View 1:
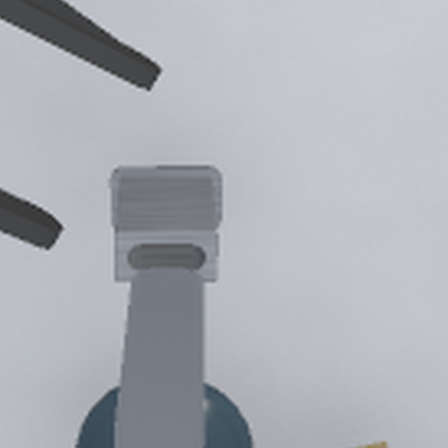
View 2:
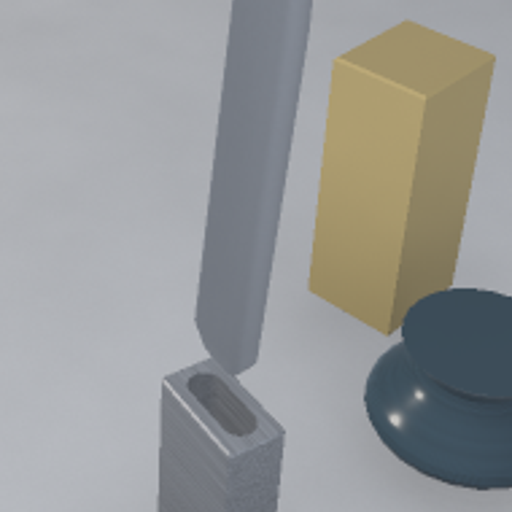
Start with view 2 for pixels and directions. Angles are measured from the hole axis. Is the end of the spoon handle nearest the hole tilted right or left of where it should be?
left
